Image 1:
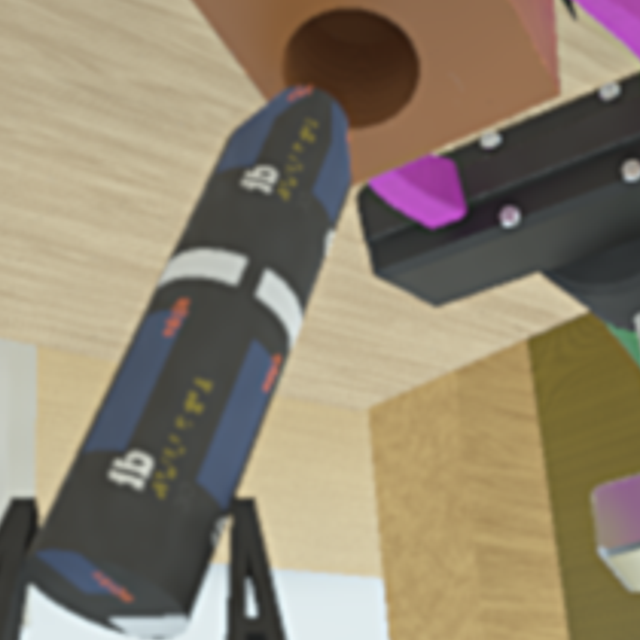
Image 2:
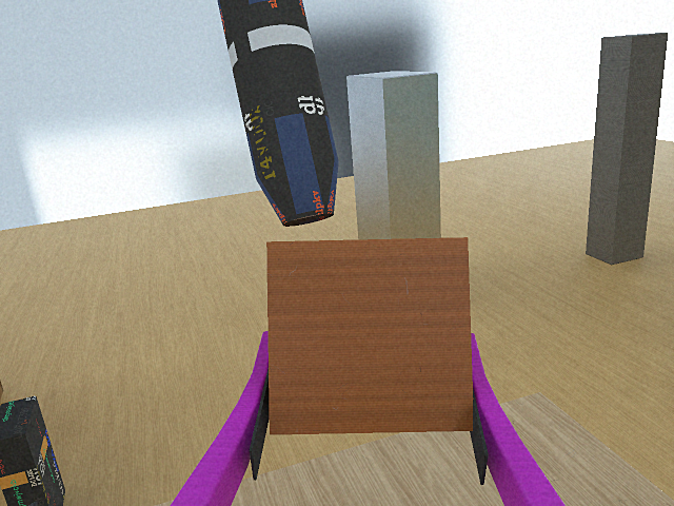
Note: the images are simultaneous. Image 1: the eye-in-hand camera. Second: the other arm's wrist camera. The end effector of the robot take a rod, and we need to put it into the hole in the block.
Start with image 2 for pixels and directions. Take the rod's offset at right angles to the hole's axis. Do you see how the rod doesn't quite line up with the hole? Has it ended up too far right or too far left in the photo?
It's ended up too far left.
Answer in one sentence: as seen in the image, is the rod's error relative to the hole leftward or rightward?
Its error is leftward.
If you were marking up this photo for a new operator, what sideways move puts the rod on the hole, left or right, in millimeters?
Right, 8.2 mm
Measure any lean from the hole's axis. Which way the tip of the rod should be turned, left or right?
It should be turned to the left.
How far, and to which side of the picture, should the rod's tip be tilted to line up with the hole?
11.4° to the left
